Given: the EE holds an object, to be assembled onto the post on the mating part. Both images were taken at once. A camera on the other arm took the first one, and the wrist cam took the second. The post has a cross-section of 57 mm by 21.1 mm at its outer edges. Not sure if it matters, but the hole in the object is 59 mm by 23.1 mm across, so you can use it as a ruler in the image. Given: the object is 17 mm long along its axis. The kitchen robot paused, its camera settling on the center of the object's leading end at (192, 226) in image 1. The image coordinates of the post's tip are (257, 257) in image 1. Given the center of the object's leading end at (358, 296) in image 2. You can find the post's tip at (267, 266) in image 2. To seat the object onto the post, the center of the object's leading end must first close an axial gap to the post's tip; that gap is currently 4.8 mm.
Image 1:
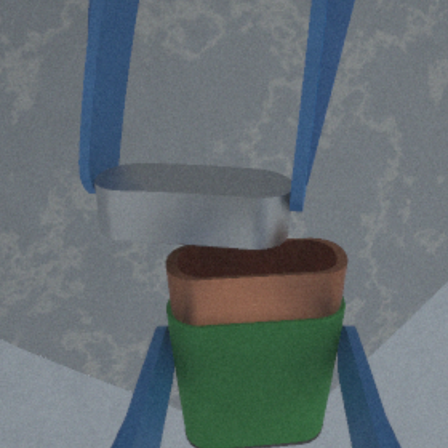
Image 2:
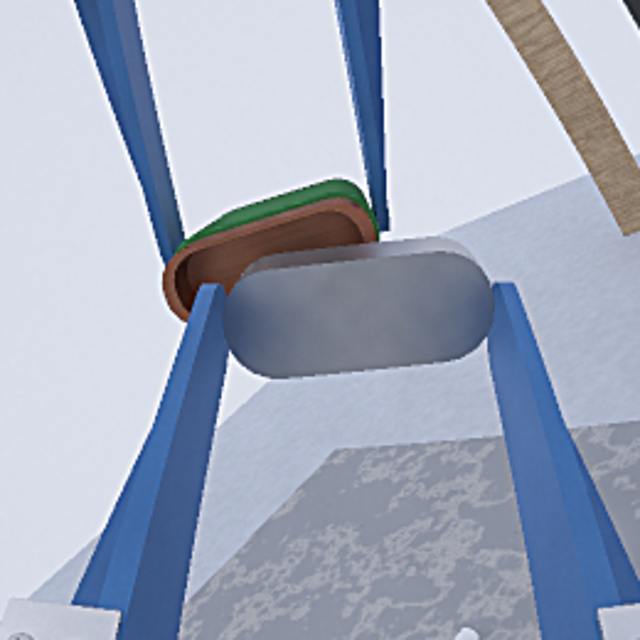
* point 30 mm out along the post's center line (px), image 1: (259, 167)
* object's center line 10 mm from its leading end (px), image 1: (192, 198)
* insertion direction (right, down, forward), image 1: [-0.02, 0.74, 0.68]
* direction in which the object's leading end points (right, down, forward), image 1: [-0.07, 0.77, 0.63]
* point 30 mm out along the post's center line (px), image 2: (254, 290)
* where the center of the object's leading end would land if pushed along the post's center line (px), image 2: (357, 292)
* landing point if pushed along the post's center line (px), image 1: (193, 239)
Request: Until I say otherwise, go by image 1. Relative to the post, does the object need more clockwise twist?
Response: No.
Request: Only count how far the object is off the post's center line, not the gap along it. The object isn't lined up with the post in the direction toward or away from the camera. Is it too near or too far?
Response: Too far
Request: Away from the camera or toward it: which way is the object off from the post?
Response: away
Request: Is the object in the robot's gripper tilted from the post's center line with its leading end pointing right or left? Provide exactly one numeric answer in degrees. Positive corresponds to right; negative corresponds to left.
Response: -3
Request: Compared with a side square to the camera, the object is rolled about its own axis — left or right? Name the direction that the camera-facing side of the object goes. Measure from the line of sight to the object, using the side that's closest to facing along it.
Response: left
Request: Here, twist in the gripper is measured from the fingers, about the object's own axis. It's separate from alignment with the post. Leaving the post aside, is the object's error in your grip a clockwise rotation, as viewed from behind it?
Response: No
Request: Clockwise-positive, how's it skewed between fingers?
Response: -6°
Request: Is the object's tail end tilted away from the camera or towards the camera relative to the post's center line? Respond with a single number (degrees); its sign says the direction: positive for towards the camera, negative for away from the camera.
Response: -3
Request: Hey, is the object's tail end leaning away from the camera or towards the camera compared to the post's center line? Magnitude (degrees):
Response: 3° away
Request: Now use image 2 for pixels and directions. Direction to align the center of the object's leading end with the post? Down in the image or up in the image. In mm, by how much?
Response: 7 mm up
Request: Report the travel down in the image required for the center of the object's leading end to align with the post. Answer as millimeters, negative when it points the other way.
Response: -7
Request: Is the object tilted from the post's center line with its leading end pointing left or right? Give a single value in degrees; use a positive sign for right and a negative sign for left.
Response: 2
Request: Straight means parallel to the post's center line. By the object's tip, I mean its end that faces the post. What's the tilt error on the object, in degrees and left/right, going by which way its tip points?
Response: 2° right
